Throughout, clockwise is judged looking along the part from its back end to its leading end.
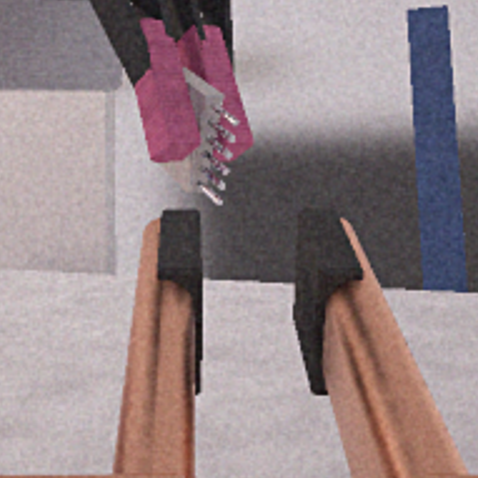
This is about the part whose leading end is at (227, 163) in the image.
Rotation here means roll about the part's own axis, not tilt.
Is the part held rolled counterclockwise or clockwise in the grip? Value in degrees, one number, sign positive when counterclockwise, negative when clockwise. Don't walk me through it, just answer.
-5
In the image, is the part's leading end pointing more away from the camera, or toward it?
Toward
